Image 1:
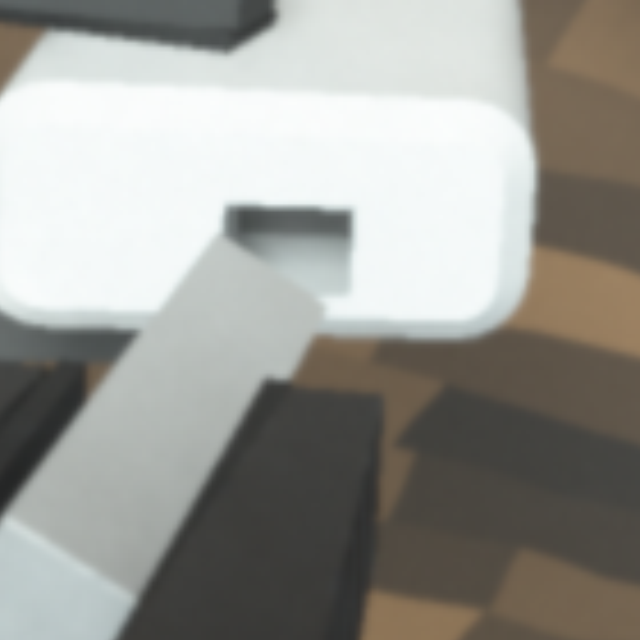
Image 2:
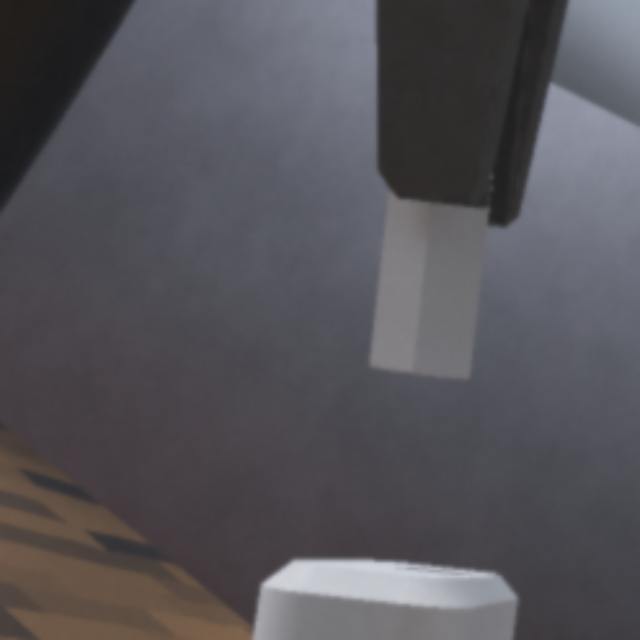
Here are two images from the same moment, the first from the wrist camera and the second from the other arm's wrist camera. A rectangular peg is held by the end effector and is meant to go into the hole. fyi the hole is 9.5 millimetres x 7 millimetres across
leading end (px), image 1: (248, 304)
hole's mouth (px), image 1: (287, 250)
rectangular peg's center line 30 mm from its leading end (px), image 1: (105, 525)
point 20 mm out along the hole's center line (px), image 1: (262, 360)
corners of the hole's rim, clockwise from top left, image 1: (223, 202), (355, 208), (350, 297), (219, 293)
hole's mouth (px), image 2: (433, 571)
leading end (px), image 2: (420, 374)
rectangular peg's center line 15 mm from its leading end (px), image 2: (436, 232)
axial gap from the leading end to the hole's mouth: 20.4 mm
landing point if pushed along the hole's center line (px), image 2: (393, 566)
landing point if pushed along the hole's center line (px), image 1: (275, 198)
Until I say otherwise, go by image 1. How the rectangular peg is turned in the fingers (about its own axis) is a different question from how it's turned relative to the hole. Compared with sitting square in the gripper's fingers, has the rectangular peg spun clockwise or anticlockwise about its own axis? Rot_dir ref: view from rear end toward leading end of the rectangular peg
clockwise
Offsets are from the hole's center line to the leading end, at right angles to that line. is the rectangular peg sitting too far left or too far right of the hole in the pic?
too far left
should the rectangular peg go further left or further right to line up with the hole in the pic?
further right
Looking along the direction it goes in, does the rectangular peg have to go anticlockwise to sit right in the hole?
Yes
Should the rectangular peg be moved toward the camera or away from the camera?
away from the camera
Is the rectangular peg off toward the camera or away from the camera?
toward the camera
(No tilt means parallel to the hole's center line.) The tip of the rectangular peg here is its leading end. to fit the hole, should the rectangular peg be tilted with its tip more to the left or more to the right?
left
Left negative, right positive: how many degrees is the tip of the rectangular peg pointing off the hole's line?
8°
